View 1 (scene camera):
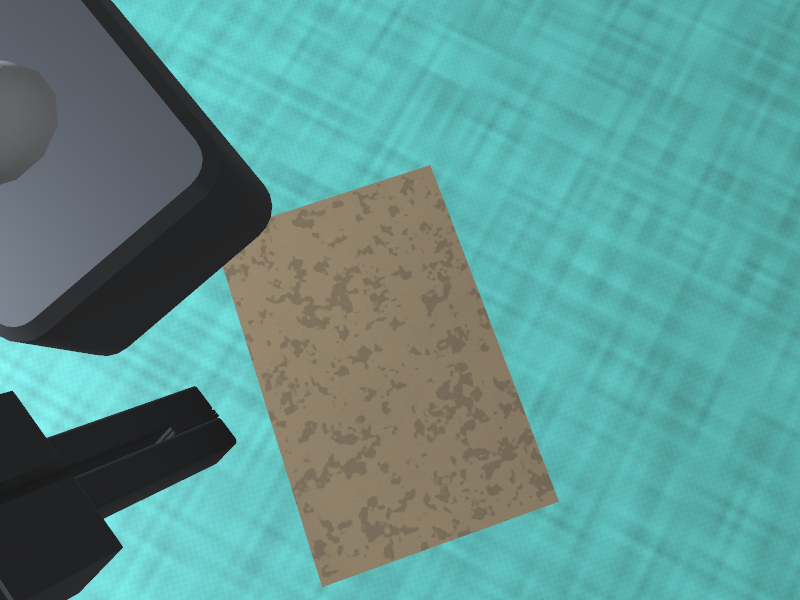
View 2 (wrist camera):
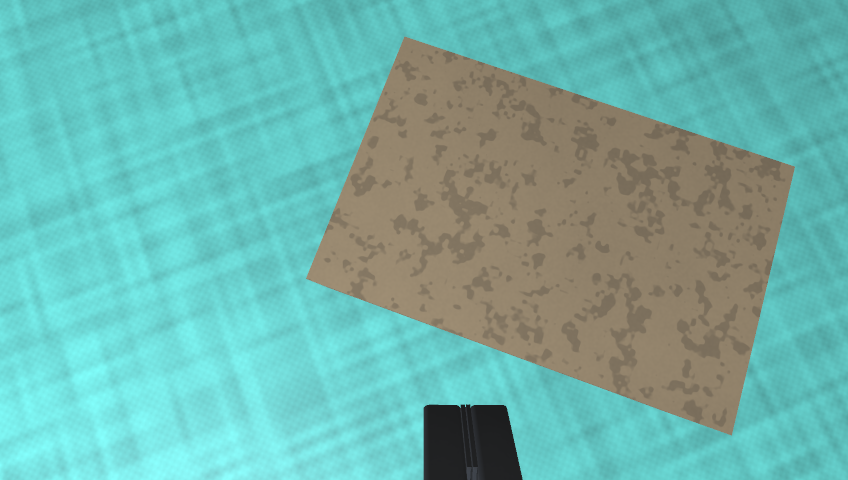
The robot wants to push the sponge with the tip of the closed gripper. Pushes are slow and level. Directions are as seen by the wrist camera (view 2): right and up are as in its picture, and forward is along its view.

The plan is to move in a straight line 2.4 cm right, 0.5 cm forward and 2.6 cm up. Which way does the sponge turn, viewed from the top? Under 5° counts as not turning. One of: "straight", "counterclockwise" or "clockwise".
counterclockwise

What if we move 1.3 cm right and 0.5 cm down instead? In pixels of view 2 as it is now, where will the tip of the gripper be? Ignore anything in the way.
[518, 442]
